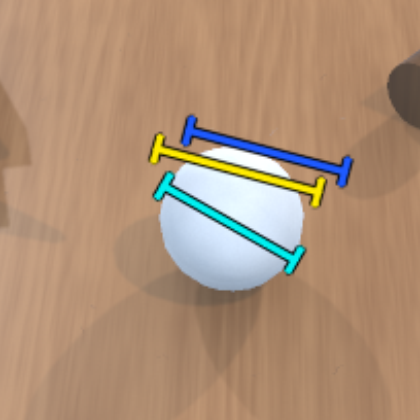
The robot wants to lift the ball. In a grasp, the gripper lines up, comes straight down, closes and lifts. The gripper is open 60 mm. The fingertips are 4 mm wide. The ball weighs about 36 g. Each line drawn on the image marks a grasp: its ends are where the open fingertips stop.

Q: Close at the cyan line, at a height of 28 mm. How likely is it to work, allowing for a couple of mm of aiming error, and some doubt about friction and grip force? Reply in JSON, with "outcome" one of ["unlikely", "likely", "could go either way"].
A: {"outcome": "likely"}
